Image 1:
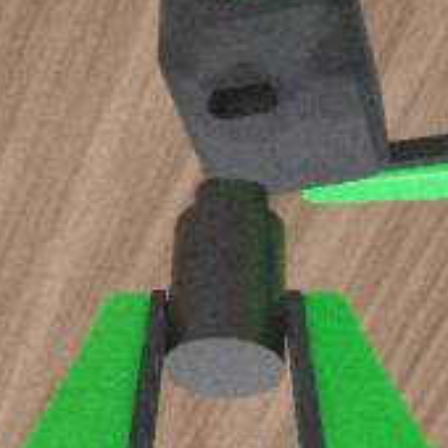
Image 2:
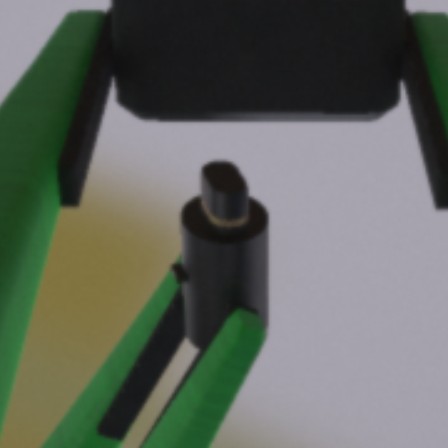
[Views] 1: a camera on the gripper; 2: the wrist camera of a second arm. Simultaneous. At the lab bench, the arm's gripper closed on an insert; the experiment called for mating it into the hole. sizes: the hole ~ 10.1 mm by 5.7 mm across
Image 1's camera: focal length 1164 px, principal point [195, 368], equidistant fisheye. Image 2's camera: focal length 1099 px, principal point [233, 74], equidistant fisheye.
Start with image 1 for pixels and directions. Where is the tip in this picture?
[232, 192]

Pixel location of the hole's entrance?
[242, 101]

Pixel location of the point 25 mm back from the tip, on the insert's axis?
[224, 354]

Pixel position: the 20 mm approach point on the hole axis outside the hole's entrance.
[244, 209]

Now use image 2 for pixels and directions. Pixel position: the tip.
[224, 176]

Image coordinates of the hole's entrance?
[222, 69]

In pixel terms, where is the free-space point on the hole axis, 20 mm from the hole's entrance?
[223, 202]

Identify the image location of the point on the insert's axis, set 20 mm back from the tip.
[225, 292]

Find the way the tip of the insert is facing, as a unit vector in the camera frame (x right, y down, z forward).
[-0.01, -0.90, -0.43]

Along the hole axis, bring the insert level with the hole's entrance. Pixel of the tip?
[223, 65]

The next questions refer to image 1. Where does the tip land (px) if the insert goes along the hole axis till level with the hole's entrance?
[231, 104]

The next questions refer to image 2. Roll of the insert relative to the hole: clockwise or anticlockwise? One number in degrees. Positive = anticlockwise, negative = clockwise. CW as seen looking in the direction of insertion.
-19

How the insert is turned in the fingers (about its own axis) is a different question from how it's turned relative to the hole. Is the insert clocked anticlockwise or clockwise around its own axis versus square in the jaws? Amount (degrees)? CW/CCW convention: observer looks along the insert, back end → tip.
Clockwise, 4°

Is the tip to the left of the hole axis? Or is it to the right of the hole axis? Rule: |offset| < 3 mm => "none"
none

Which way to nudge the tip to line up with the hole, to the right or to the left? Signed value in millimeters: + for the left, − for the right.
+0.1

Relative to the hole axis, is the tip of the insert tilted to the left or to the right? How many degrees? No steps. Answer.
0°

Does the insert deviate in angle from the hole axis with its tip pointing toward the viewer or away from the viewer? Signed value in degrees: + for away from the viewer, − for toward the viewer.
-2

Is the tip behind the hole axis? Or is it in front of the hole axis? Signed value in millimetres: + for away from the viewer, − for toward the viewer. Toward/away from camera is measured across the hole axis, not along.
+1.6
